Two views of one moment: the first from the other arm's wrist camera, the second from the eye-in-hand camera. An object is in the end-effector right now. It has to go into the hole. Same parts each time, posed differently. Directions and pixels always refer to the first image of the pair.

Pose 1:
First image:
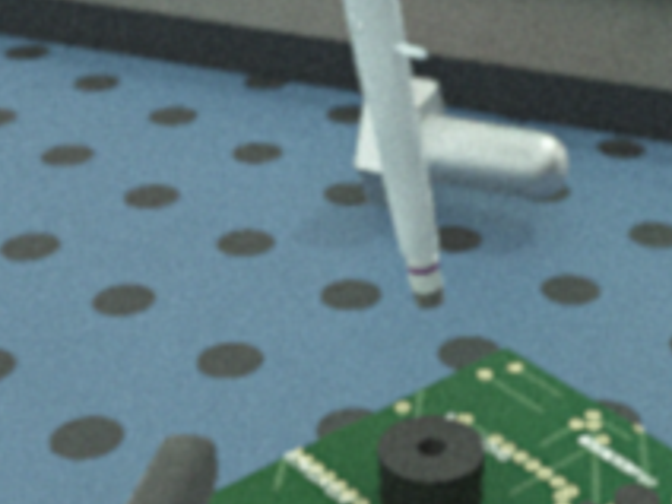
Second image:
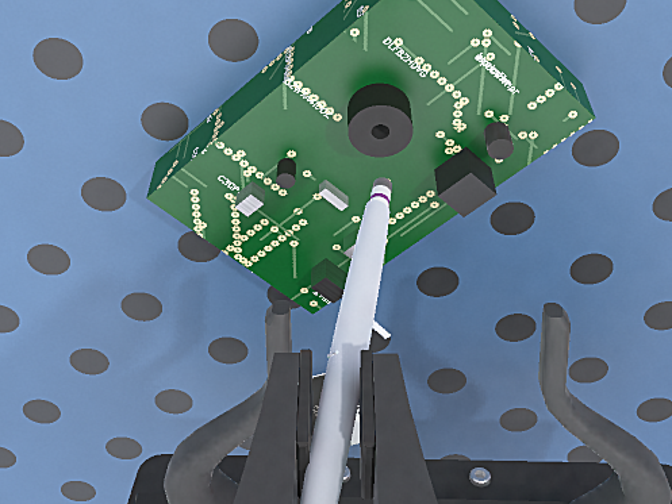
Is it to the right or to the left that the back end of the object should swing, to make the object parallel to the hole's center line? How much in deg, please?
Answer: 10 degrees right
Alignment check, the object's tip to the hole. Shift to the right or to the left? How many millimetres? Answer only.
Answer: 0.1 mm right
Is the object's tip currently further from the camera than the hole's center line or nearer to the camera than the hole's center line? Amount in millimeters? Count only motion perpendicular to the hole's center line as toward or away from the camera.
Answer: 2.5 mm further

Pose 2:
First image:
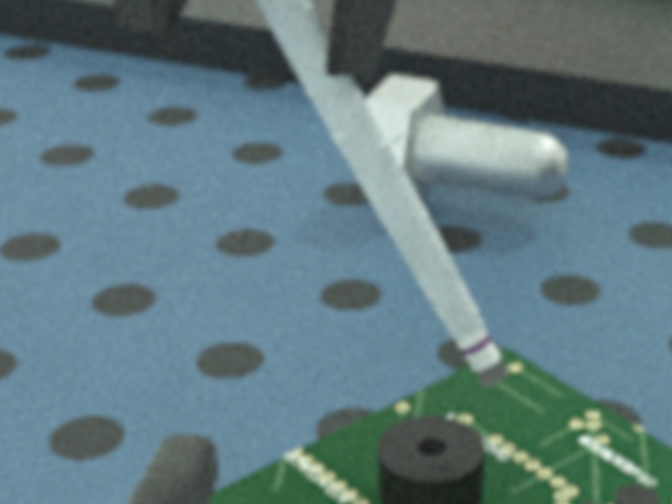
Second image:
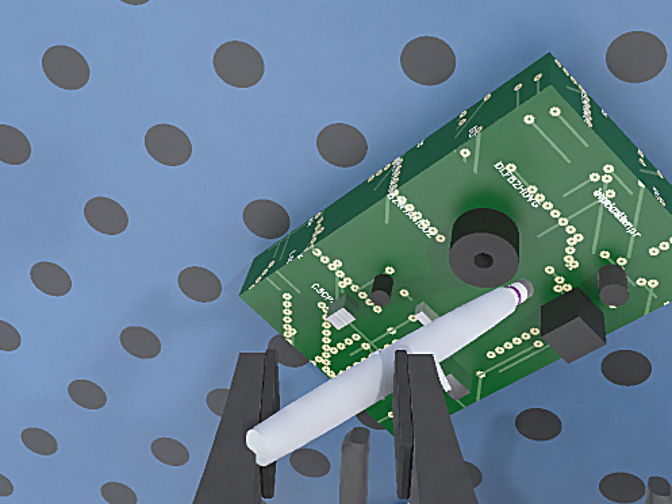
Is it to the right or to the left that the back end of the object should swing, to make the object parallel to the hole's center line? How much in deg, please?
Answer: 30 degrees right
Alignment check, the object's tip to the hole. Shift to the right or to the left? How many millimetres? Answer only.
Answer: 7.8 mm left
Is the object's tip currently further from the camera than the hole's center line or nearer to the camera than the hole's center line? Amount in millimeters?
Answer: 2.0 mm further

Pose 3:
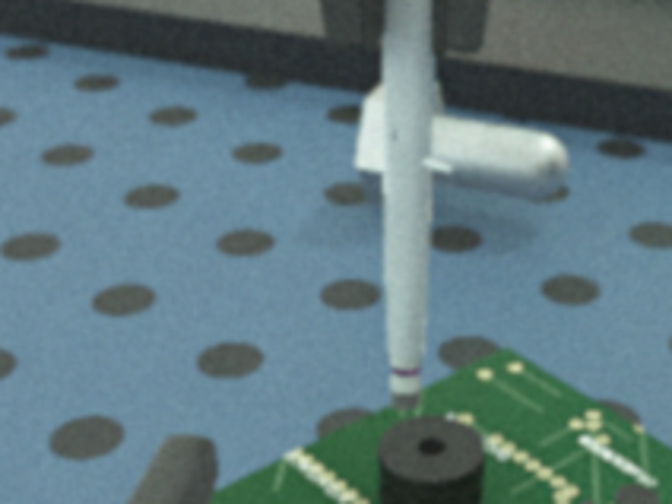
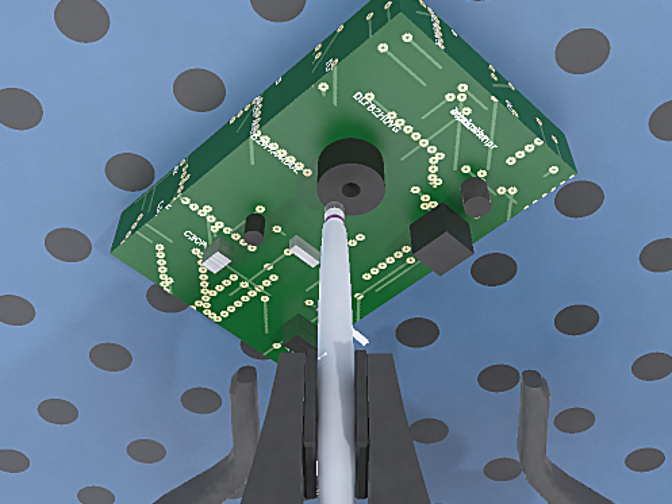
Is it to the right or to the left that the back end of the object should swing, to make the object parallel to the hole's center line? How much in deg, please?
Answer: 1 degree left
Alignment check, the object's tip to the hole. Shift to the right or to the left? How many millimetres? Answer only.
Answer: 3.2 mm right
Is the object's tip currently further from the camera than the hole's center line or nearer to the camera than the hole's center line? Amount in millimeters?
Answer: 0.8 mm further
